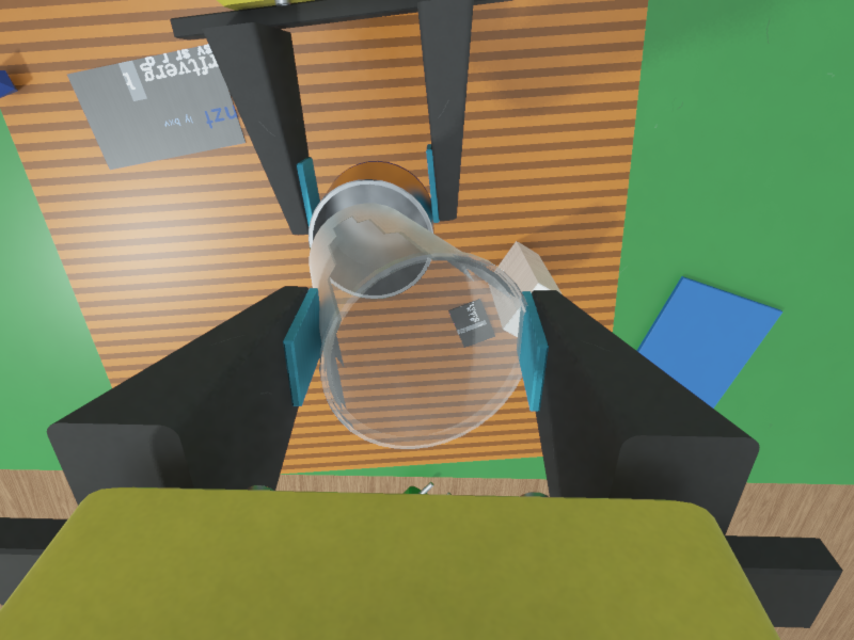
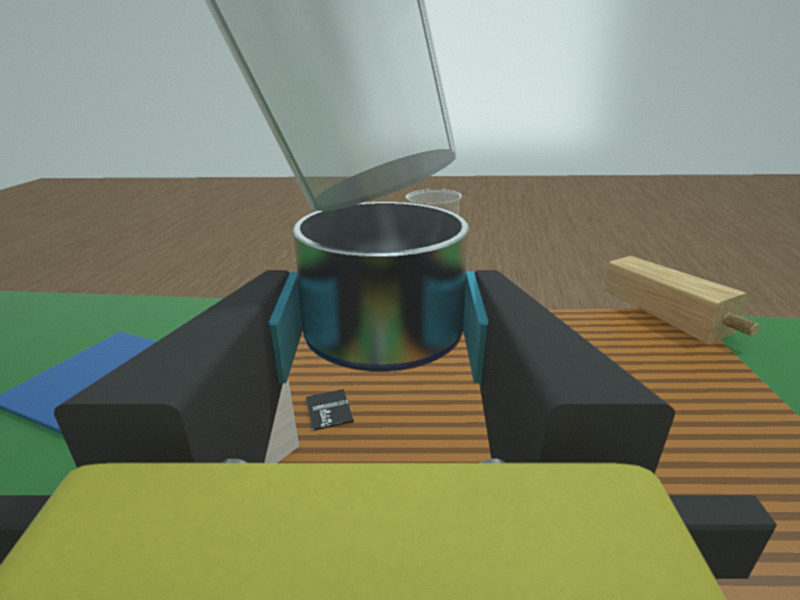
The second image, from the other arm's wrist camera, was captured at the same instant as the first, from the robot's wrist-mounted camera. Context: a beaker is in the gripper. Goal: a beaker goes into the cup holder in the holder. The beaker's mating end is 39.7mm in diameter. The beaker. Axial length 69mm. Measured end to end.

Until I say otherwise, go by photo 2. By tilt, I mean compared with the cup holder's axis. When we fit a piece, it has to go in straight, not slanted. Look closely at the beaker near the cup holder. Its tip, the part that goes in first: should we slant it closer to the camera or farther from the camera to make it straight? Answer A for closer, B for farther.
B
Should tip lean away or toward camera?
away
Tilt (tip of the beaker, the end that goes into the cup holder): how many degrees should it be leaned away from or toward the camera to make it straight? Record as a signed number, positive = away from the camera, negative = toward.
2°
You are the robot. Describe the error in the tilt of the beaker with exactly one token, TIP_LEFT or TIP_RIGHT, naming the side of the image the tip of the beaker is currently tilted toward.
TIP_RIGHT
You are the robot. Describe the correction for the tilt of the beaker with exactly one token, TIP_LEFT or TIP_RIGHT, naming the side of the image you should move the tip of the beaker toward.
TIP_LEFT
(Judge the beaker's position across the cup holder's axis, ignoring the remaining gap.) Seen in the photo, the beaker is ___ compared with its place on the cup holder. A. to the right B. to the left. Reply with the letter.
A
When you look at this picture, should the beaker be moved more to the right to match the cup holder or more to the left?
left
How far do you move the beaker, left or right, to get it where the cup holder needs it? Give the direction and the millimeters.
1 mm left
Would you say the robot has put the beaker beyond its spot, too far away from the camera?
Yes
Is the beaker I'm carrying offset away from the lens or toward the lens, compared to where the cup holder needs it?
It's offset away from the lens.
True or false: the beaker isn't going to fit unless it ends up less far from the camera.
True
